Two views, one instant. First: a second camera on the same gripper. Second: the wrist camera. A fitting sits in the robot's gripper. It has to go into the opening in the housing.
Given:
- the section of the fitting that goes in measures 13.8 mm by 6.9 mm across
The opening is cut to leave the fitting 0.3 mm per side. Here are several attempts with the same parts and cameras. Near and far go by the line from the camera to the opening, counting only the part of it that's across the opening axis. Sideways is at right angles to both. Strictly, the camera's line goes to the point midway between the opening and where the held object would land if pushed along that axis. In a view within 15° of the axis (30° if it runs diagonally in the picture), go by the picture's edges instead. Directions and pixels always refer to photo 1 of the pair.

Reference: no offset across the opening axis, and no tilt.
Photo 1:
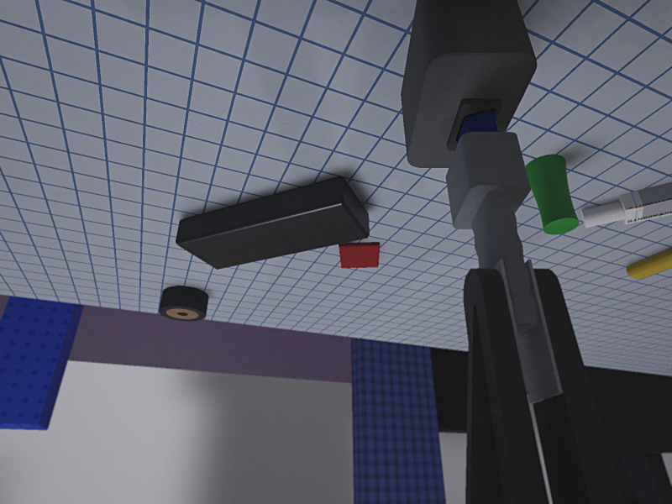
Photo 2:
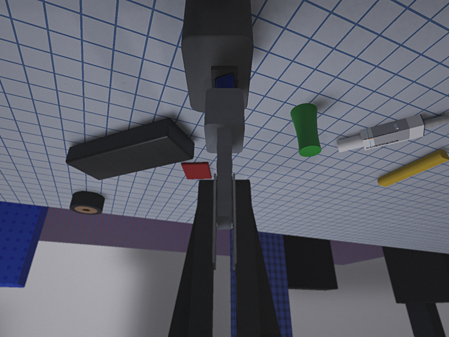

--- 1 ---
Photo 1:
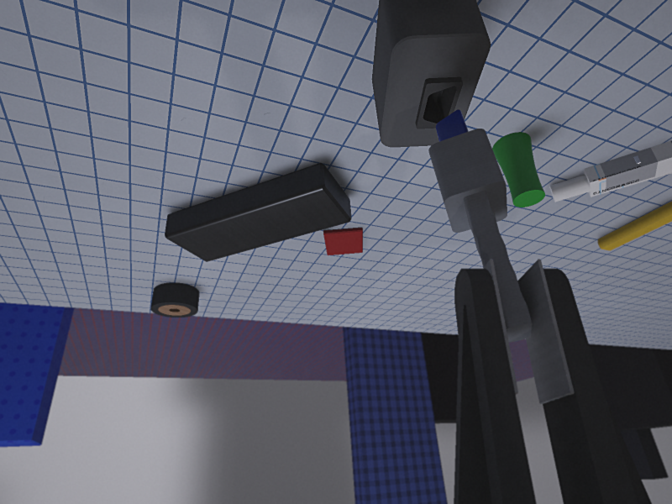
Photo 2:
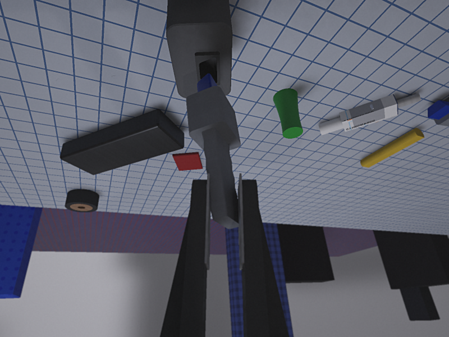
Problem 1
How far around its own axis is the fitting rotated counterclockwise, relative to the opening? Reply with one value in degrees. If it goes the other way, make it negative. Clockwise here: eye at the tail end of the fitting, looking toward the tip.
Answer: 22
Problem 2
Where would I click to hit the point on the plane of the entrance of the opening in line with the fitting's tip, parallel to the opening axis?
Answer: [441, 95]
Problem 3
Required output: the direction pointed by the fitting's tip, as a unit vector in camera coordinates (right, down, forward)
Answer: [-0.13, -0.88, 0.46]
